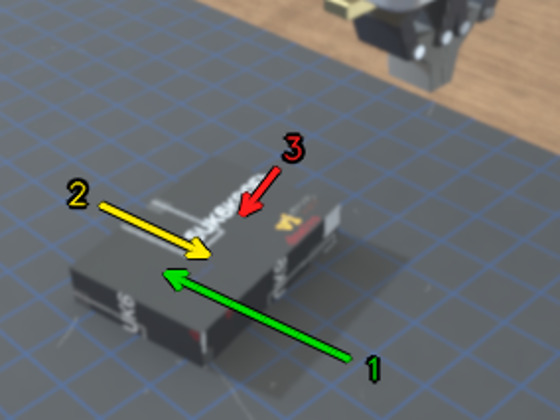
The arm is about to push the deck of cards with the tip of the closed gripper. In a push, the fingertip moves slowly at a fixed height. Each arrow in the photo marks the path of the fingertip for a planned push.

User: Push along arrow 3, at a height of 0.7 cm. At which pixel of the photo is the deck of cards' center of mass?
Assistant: (208, 252)

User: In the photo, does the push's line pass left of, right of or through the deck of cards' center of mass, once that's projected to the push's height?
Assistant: Through it

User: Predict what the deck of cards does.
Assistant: It slides along with almost no turn.
